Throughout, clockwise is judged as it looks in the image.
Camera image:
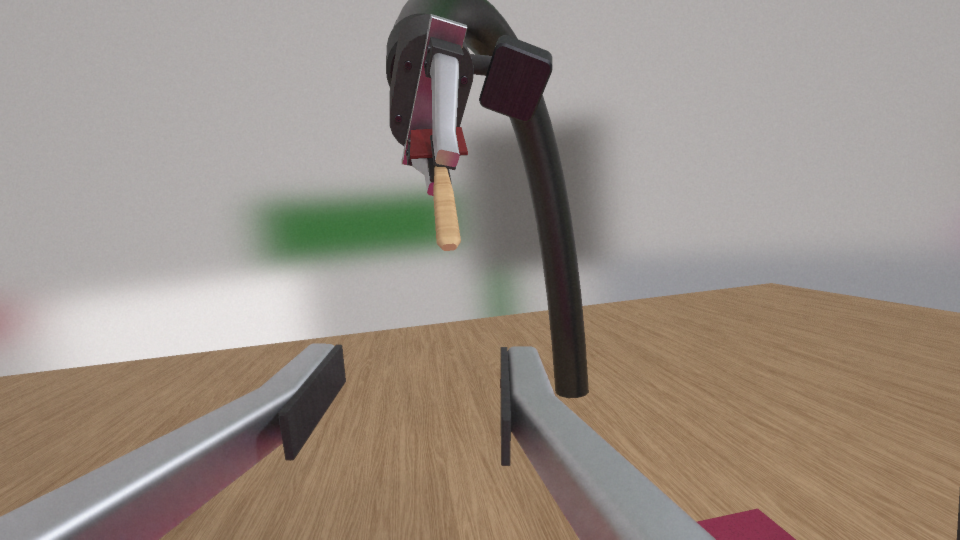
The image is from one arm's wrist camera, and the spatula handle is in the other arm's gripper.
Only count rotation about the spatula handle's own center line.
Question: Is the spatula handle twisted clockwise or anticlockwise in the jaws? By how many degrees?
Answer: anticlockwise, 18°
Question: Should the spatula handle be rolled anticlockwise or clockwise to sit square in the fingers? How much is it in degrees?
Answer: clockwise, 18°
